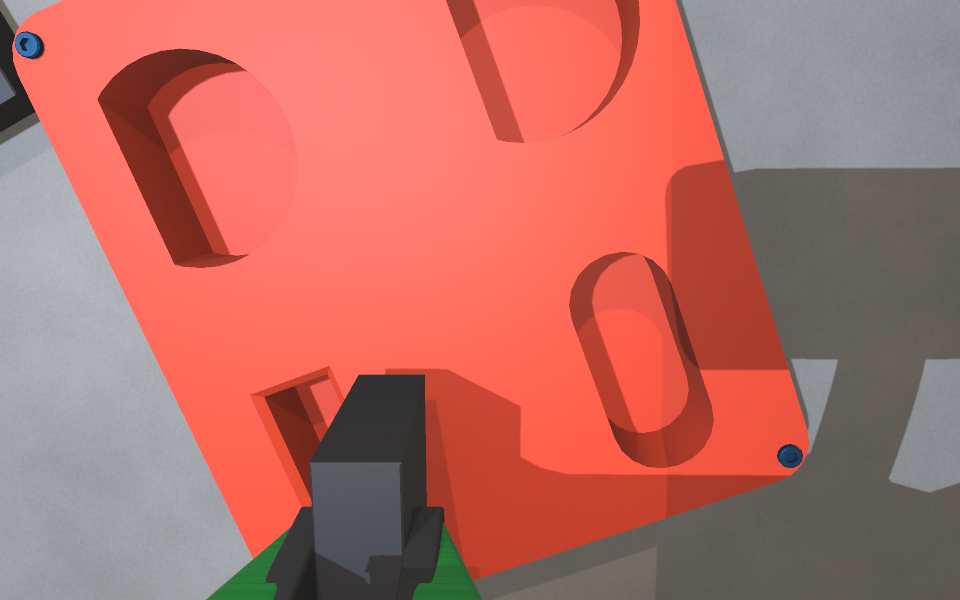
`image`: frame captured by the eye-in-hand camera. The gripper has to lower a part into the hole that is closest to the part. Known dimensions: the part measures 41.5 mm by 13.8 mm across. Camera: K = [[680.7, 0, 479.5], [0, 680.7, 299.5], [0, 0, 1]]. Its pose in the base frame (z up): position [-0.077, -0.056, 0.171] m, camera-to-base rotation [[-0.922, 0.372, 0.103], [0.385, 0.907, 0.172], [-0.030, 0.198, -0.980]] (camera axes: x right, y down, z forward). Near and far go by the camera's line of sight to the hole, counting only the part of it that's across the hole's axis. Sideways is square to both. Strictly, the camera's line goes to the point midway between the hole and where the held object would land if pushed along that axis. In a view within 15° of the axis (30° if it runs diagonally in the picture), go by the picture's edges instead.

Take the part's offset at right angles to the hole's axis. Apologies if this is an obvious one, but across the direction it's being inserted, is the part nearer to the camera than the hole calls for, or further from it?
nearer

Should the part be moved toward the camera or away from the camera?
away from the camera

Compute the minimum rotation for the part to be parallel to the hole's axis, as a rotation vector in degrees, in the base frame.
[1, 1, 0]

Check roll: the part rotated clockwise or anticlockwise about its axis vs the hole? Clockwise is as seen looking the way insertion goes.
clockwise

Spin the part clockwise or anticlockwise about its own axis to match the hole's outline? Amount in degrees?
anticlockwise, 20.8°

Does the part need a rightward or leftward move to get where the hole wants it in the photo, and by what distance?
Leftward, 12 mm

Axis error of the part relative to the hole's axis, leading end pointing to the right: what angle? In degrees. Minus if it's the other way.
-1.6

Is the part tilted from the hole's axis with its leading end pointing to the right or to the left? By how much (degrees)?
left, 1.6°

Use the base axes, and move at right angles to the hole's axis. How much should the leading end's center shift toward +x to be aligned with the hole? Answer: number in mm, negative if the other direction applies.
18

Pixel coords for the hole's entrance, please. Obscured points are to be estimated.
(330, 472)

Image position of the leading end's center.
(394, 466)

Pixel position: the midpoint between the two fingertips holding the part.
(373, 545)

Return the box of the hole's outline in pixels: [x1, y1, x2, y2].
[261, 376, 397, 562]

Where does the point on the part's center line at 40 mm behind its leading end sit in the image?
(363, 577)

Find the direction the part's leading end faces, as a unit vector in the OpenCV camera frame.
[0.00, -0.20, 0.98]

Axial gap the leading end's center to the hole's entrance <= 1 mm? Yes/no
no

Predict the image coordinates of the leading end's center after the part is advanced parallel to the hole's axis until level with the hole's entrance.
(401, 446)

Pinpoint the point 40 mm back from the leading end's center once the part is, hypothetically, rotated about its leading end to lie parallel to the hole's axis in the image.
(355, 576)
